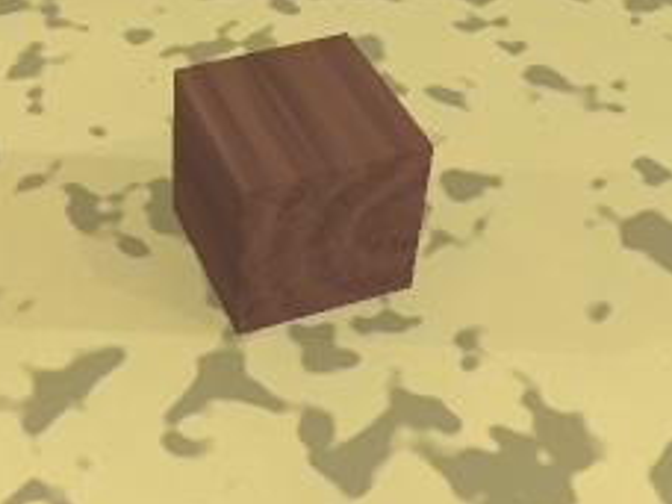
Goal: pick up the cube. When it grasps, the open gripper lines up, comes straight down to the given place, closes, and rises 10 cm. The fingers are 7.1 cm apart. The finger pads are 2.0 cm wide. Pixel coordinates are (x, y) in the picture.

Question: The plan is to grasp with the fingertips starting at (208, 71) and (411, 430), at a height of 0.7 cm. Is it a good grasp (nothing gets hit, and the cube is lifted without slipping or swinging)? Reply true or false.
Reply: true
